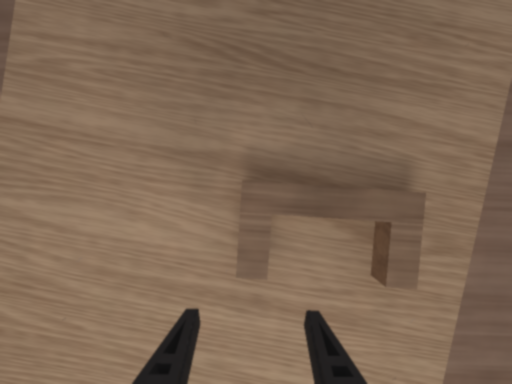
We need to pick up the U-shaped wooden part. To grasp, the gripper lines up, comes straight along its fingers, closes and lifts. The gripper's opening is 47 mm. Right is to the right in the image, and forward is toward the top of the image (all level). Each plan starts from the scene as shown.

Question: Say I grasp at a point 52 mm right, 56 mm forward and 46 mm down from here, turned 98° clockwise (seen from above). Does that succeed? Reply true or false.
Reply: true

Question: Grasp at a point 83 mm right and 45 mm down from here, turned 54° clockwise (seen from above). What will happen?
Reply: It slips out as the fingers close.

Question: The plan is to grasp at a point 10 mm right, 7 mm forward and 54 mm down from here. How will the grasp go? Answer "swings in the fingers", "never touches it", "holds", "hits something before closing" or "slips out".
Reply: hits something before closing

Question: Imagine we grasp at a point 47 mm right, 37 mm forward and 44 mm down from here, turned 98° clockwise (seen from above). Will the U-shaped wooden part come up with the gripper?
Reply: Yes.

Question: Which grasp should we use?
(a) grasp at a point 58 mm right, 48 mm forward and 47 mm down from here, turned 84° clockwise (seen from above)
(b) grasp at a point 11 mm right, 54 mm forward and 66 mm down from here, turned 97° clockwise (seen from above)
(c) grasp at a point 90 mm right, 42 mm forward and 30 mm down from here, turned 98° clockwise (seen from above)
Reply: (a)

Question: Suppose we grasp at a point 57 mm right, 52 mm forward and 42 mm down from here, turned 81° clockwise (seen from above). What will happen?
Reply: It's held firmly, and lifts cleanly.

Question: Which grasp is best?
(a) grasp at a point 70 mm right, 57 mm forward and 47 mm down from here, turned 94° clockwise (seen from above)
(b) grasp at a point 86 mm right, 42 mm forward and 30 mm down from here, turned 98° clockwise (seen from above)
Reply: (a)

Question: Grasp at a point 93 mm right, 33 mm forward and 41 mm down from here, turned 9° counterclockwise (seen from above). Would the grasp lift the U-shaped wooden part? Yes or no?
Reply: Yes
